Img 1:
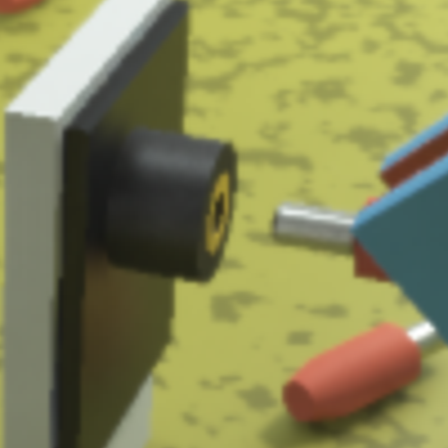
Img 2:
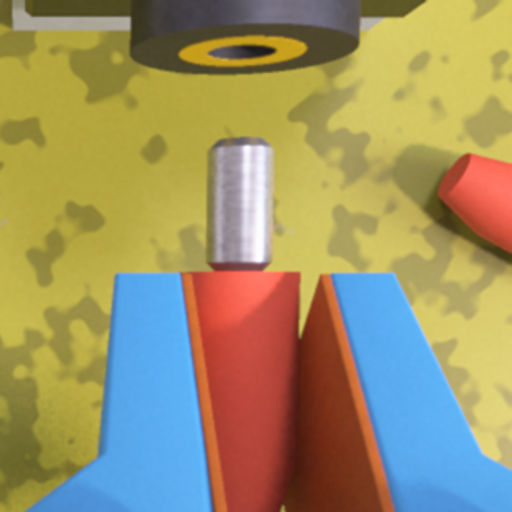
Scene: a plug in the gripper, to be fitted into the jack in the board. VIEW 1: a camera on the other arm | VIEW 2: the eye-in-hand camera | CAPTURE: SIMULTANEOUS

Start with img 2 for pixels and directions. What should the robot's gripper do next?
It's lined up and straight, so slide it straight in.
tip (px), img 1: (274, 222)
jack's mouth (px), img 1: (218, 213)
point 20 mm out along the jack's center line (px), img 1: (377, 240)
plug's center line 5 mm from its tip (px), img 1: (314, 228)
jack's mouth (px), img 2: (242, 51)
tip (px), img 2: (240, 140)
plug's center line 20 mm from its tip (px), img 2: (236, 378)
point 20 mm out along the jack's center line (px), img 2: (237, 292)
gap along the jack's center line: 7 mm
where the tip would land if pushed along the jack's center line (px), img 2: (242, 51)
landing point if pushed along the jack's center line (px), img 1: (218, 212)
